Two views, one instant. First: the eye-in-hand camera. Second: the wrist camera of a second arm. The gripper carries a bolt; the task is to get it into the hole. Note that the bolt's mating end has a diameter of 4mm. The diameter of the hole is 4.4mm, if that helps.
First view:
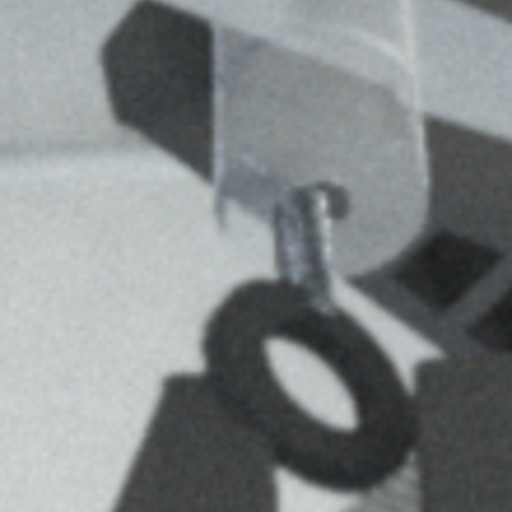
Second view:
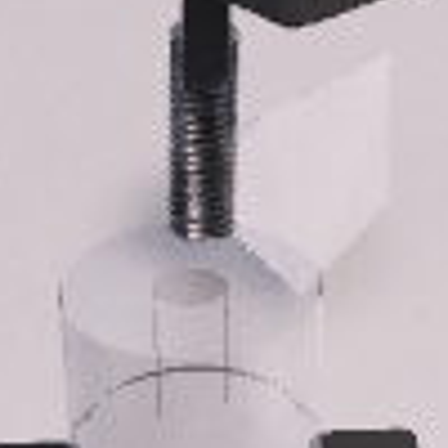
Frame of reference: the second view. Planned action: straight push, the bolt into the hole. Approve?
No. Swing the bolt's tail end 2° left, pivoting on its tip. Move the bolt 0.8 mm left and 2.7 mm closer to the camera. Then slide it straight in.
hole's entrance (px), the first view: [321, 204]
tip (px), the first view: [298, 204]
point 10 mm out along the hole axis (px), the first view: [327, 303]
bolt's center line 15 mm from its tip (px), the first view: [309, 353]
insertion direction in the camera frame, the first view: [-0.02, -0.78, 0.63]
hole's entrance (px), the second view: [189, 286]
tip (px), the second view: [201, 229]
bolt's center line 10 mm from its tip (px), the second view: [203, 72]
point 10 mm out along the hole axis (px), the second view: [184, 132]
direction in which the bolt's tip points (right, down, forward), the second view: [0.00, 0.78, 0.62]
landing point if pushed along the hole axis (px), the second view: [202, 263]
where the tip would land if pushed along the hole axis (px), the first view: [297, 182]
